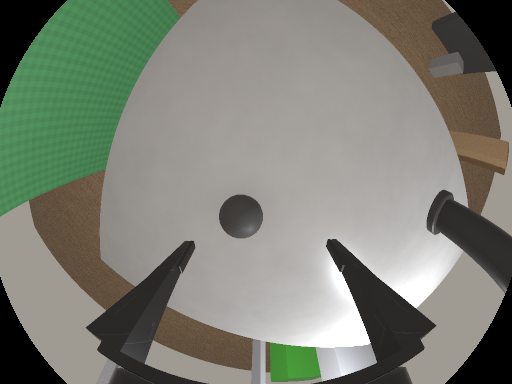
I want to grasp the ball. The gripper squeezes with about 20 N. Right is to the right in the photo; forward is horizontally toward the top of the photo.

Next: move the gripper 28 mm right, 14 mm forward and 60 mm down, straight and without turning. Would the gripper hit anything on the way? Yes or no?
Yes
